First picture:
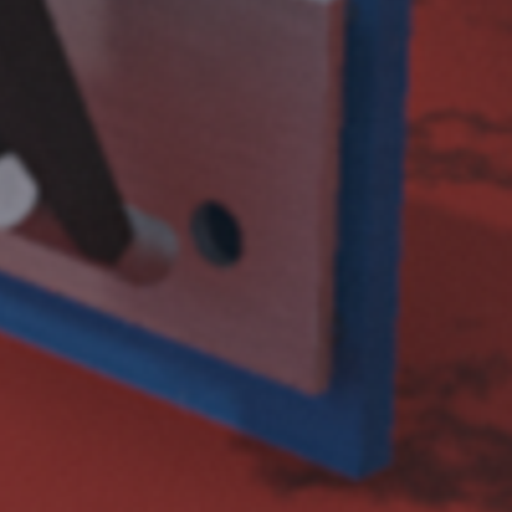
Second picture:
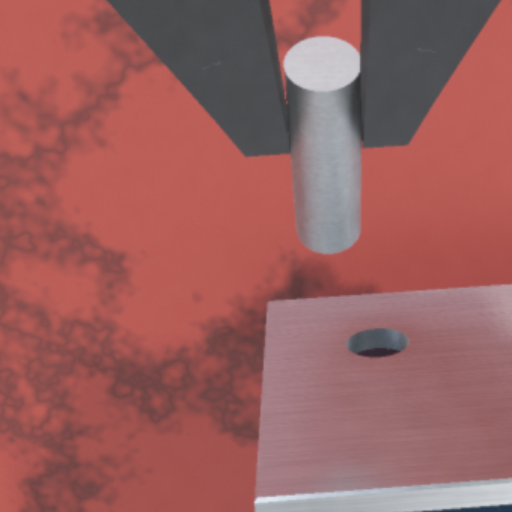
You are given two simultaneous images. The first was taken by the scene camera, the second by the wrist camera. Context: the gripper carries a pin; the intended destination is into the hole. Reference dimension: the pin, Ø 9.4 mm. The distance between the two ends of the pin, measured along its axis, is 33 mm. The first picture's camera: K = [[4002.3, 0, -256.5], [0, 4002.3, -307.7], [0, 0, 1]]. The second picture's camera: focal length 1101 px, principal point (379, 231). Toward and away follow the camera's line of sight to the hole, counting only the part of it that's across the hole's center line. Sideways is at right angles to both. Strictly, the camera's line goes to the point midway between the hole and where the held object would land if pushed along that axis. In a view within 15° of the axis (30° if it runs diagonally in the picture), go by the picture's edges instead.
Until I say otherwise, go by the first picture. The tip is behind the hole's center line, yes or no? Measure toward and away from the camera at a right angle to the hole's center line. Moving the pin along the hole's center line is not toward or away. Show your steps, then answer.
The first picture: tip at (148, 253), hole at (216, 234)
The second picture: tip at (328, 227), hole at (377, 342)
Let g be the gap along the axis, d the offset away from the first picture's camera, and s the offset downward in the first picture
s ≈ -1.2 mm
In the first picture it looks 9.4 mm out along the axis: 0.7 g + 0.71 d = 9.4
In the second picture it looks -6.3 mm across the axis (right is positive): 0.8 d - 0.6 s = -6.3
Solving: g = 22.3 mm, d = -8.8 mm
Answer: No
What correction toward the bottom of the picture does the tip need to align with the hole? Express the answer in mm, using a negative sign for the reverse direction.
1.2
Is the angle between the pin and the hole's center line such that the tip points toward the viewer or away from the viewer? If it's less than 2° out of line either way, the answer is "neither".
Away
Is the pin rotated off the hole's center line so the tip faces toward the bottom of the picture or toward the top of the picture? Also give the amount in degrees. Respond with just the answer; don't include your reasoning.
Down, 26°
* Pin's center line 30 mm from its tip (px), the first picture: (19, 197)
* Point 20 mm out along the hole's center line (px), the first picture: (122, 274)
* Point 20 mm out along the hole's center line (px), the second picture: (371, 224)
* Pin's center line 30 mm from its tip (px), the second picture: (323, 80)
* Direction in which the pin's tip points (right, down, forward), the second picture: [-0.02, 0.60, 0.80]
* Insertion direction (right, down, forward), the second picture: [0.05, 0.93, 0.37]
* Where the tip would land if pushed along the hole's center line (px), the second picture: (337, 363)
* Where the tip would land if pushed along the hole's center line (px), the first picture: (254, 208)
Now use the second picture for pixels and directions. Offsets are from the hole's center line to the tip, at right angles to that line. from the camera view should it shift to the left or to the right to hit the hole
to the right
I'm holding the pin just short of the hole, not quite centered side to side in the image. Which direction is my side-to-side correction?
Rightward.
